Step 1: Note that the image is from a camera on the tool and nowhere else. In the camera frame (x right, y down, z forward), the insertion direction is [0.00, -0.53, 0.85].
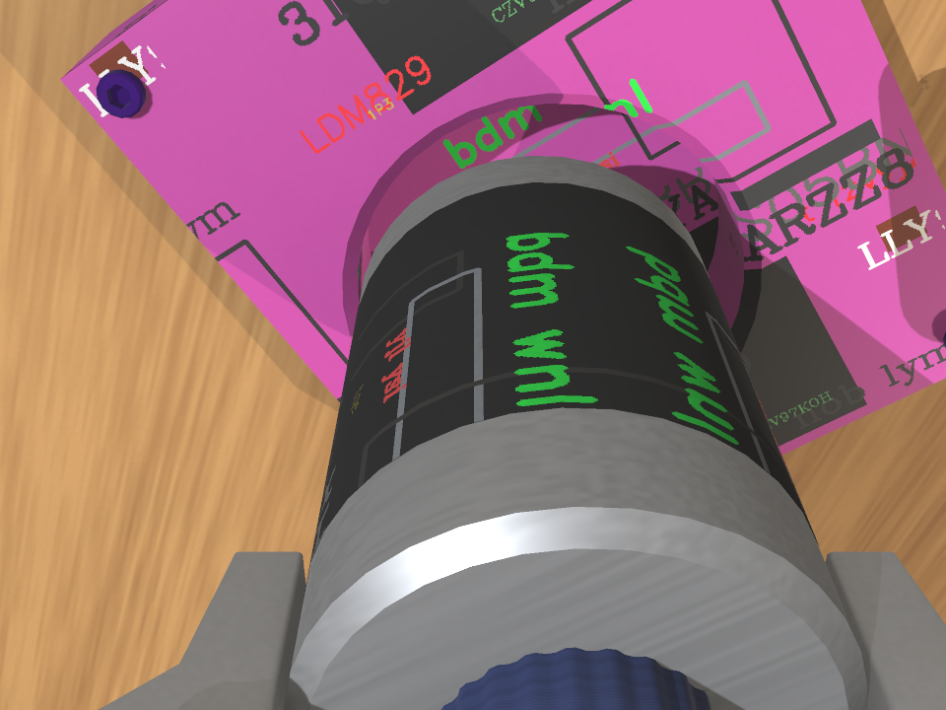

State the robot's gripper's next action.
It's lined up and straight, so slide it straight in.
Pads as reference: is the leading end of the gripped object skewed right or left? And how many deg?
0 deg
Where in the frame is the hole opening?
(551, 297)
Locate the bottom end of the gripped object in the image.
(533, 313)
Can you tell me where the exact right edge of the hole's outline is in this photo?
(747, 274)
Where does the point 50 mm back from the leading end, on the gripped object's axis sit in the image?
(558, 575)
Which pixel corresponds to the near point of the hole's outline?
(530, 110)
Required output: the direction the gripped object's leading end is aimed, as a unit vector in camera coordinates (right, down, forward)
[0.00, -0.53, 0.85]
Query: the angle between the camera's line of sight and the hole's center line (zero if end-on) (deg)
29 deg
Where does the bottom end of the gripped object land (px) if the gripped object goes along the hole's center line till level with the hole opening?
(530, 287)
